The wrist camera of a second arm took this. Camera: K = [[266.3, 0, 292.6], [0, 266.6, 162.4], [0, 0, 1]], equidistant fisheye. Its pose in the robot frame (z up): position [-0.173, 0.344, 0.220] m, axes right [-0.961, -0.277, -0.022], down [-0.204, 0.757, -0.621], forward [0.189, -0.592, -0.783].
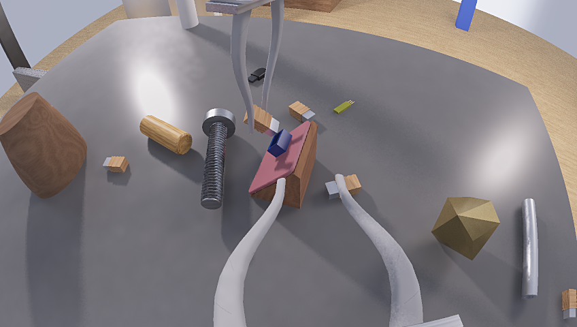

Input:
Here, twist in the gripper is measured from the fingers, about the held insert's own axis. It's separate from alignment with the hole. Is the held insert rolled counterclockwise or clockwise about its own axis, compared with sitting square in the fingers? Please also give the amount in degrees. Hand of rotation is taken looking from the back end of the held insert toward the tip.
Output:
Can't tell exactly from this view: somewhere between 4 degrees clockwise and 30 degrees counterclockwise. A closer look or another angle would help.
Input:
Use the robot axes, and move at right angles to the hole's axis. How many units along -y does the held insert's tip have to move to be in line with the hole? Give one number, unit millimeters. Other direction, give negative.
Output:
-12
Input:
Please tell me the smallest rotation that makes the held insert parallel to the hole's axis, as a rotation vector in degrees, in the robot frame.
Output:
[8, 4, -9]
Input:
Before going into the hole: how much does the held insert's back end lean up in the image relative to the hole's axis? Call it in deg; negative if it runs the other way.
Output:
-6
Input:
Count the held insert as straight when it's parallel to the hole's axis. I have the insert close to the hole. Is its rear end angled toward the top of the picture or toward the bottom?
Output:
Bottom
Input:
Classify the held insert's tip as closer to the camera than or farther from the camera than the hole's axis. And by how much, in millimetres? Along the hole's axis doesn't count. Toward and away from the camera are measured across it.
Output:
Hard to tell from this view: probably between 3 mm closer and 12 mm farther. A closer look or another angle would help.
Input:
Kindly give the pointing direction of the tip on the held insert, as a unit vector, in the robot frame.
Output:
[-0.70, -0.20, -0.69]
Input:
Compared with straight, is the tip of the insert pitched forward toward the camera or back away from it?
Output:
The tip is pitched back away from the camera.
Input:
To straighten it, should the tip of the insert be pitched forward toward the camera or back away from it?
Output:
The tip should be pitched forward toward the camera.
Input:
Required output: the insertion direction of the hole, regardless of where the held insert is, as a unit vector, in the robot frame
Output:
[-0.76, 0.00, -0.65]
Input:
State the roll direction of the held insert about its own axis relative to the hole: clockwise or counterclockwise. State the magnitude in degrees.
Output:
Unclear from this view: probably between 19 degrees clockwise and 15 degrees counterclockwise. I'd look again from closer, or from another side.
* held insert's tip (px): (275, 129)
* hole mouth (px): (275, 139)
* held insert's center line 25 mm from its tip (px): (254, 116)
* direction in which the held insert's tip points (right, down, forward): [0.74, 0.42, 0.53]
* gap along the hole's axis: 3 mm
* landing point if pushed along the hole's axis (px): (278, 131)
